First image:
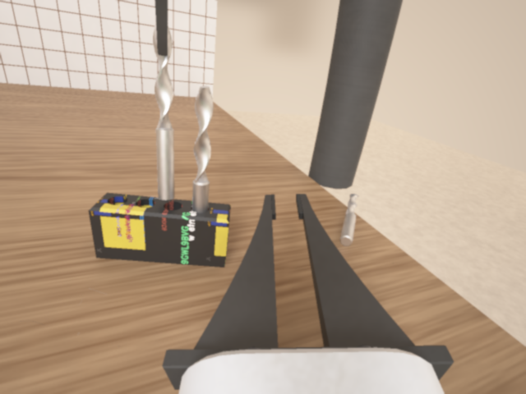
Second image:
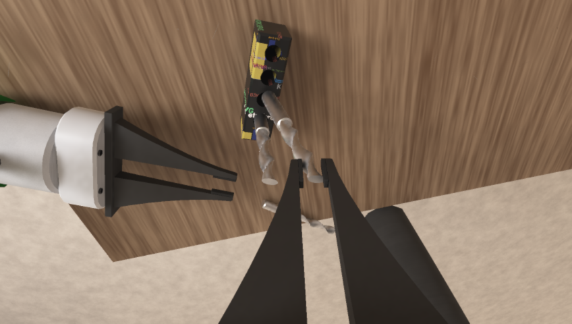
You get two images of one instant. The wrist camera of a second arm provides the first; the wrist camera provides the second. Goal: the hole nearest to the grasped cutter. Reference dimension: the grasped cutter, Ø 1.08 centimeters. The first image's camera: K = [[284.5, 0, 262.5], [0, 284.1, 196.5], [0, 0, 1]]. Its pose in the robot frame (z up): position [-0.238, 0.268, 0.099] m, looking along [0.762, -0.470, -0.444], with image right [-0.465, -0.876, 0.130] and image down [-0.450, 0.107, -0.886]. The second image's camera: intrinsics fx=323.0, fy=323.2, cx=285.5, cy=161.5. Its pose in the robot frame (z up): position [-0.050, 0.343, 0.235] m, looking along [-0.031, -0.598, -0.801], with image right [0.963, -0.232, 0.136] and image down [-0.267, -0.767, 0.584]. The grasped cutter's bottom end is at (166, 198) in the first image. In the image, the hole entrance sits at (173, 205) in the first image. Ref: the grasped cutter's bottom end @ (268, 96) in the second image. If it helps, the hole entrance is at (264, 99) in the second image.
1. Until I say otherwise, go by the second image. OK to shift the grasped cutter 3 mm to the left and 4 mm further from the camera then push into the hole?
Not yet. Tilt the grasped cutter's back end 8° to the left, pivoting on its leading end. Then make that move, and guide it straight in.
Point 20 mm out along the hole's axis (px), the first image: (172, 179)
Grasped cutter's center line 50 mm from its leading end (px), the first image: (164, 124)
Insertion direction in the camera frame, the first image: [-0.13, 0.89, 0.44]
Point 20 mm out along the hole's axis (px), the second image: (266, 111)
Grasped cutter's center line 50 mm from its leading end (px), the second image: (286, 127)
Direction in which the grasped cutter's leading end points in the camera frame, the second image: [-0.28, -0.56, 0.78]
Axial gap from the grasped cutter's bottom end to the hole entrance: 4 mm
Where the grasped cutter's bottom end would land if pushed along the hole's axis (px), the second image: (267, 94)
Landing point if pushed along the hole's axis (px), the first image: (166, 204)
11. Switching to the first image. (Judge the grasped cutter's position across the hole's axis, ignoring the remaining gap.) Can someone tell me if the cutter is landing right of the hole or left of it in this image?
It's landing left of it.
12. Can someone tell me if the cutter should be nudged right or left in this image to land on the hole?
It should be nudged right.
